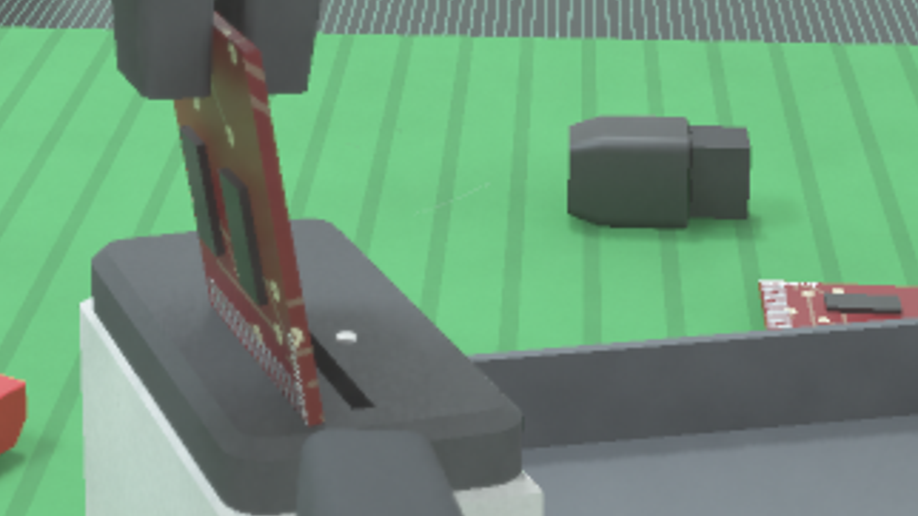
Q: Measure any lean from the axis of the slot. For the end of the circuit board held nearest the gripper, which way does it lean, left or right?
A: left

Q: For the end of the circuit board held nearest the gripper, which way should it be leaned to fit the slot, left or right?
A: right

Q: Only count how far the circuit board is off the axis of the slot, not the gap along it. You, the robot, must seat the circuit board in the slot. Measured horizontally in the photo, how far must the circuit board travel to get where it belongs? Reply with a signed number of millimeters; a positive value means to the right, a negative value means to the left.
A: +4.4 mm

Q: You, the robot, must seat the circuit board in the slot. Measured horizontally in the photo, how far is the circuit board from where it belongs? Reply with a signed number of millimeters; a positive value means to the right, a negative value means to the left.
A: -4.4 mm

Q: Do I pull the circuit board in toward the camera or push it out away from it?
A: Push it out away from the camera, 5.3 mm.

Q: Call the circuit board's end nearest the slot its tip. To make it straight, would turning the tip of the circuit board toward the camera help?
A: Yes
